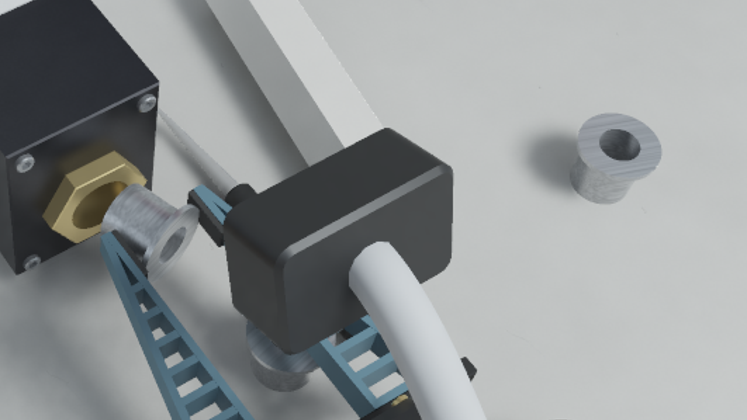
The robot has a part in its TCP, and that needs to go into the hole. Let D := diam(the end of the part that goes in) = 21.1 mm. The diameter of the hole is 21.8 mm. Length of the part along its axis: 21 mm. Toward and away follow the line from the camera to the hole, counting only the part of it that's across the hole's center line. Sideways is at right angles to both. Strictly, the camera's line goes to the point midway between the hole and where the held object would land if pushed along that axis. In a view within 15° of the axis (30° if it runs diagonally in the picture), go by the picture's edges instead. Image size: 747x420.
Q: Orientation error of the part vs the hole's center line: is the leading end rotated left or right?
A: left

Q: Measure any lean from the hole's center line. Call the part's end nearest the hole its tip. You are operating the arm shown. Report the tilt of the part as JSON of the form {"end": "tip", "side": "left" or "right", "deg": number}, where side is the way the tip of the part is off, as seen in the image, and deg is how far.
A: {"end": "tip", "side": "left", "deg": 17}

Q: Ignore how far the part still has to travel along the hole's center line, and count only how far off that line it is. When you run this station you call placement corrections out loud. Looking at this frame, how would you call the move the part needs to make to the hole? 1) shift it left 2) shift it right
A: 1
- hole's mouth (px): (100, 205)
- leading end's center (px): (121, 210)
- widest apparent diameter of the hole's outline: 67 px
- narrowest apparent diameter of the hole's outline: 32 px
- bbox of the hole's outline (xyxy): [72, 181, 128, 228]
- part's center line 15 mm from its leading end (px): (157, 235)
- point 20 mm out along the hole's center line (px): (133, 249)
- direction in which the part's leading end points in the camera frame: [-0.76, -0.54, 0.35]
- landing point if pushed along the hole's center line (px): (111, 198)
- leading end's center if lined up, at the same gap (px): (110, 218)
